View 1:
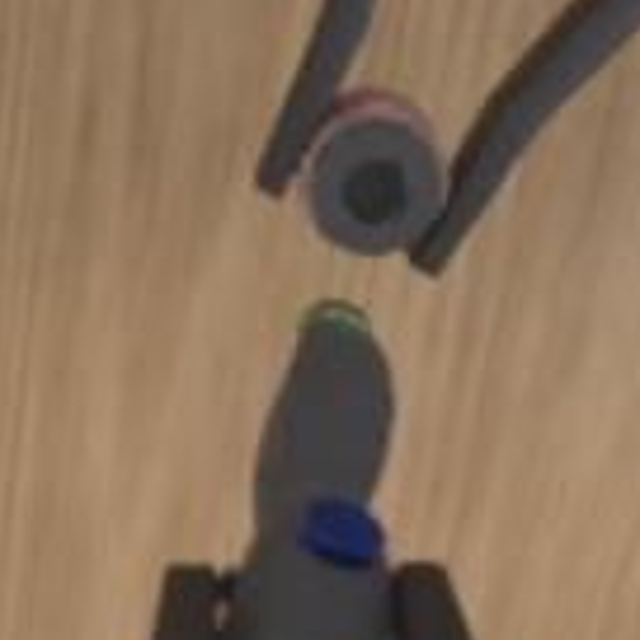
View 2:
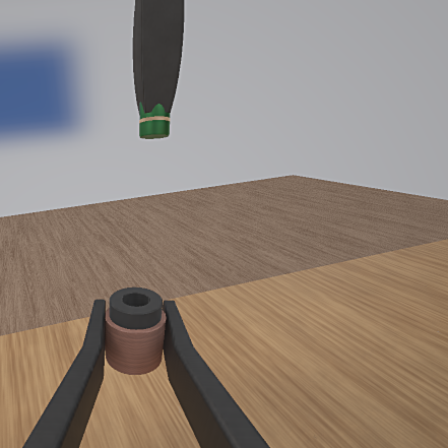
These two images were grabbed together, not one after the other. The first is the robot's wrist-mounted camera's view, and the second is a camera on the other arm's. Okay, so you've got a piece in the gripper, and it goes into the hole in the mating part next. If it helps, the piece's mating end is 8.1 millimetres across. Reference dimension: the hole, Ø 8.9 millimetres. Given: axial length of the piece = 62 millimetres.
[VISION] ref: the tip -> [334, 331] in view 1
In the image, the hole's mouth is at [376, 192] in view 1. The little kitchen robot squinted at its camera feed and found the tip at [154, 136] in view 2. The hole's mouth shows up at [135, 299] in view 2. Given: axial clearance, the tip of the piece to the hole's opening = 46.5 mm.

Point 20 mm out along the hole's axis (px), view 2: [138, 240]

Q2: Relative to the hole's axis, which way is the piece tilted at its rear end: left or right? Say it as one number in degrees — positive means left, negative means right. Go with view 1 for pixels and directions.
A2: +4

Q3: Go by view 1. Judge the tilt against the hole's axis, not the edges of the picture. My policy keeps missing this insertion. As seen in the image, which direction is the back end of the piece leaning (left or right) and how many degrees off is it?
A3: Left, 4 degrees
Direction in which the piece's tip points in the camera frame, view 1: [0.15, -0.60, 0.79]
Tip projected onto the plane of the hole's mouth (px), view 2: [145, 288]
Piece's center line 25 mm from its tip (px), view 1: [321, 453]

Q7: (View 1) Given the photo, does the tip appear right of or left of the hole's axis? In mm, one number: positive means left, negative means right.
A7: +6.6

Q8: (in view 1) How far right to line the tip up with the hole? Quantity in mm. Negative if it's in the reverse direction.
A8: +6.6
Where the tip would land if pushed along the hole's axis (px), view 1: [323, 231]

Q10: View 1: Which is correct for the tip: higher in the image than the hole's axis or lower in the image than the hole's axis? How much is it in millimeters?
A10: 5.3 mm lower

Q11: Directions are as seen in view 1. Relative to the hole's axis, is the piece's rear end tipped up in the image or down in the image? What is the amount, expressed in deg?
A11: 10° down

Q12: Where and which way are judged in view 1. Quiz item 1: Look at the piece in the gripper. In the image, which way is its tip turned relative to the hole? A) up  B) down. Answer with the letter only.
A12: A
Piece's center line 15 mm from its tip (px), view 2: [155, 70]

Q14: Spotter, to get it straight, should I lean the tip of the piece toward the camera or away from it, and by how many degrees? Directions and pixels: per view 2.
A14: Away from the camera, 11°

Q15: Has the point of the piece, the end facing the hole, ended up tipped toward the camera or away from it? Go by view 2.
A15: Toward the camera

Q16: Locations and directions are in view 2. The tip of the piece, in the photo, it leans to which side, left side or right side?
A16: right

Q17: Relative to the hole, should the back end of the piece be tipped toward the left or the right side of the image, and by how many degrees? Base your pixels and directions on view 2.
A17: Toward the right side, 2 degrees

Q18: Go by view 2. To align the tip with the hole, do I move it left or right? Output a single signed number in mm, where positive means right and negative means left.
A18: -3.0

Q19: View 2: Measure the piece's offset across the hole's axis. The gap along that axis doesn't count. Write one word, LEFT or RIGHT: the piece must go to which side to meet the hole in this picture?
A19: LEFT
